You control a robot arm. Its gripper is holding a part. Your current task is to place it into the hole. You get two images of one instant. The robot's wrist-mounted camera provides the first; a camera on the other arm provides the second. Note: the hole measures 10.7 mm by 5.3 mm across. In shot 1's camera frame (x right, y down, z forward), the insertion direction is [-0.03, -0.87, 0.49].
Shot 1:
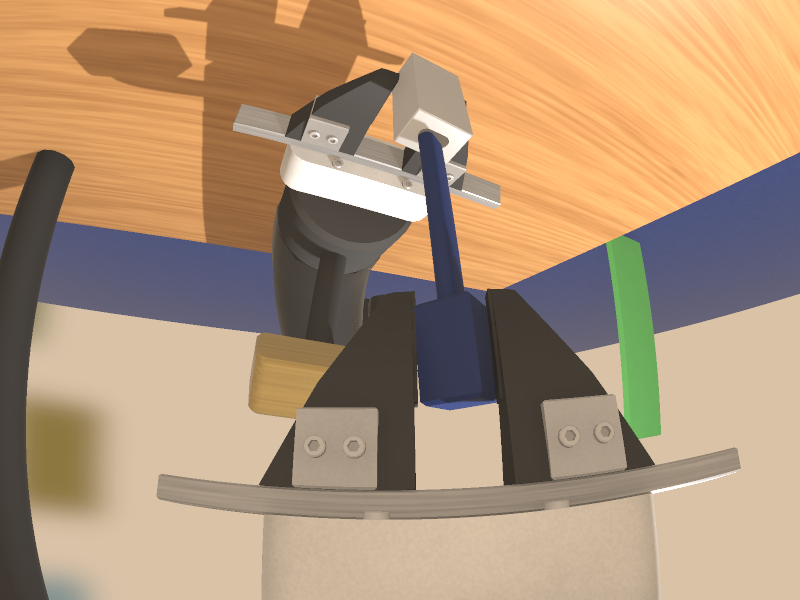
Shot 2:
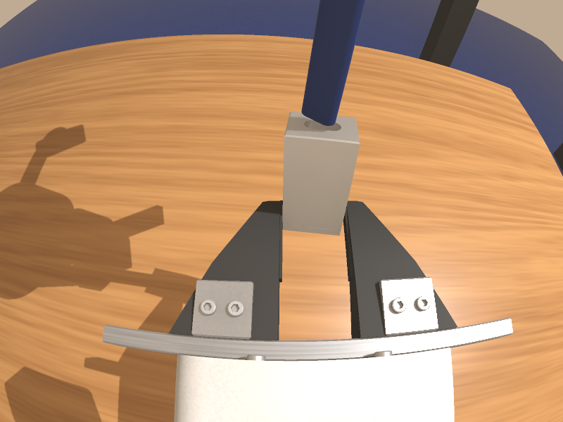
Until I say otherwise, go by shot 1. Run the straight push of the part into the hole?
No. Tilt the part's tail end 7.6° to the near side, pivoting on its tip. Twist it 28.6° counterclockwise, as seen from its tail end. Shift the part 0.0013 m right and 0.0009 m to the far side. Then push it straight in.
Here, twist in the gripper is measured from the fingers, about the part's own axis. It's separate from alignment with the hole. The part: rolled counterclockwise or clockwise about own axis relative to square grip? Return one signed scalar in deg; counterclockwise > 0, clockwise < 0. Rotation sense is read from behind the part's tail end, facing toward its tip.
+27.9
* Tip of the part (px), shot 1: (429, 141)
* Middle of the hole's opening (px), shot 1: (433, 138)
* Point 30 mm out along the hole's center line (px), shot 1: (442, 206)
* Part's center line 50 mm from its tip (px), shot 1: (450, 286)
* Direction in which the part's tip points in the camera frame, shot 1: [-0.07, -0.93, 0.37]
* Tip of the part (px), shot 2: (318, 117)
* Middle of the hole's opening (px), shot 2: (322, 125)
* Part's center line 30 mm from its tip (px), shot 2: (339, 15)
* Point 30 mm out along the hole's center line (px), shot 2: (332, 21)
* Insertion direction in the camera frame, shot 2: [-0.02, 0.69, 0.72]
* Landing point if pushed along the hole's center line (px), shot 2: (317, 125)
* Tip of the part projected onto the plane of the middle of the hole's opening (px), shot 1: (429, 136)
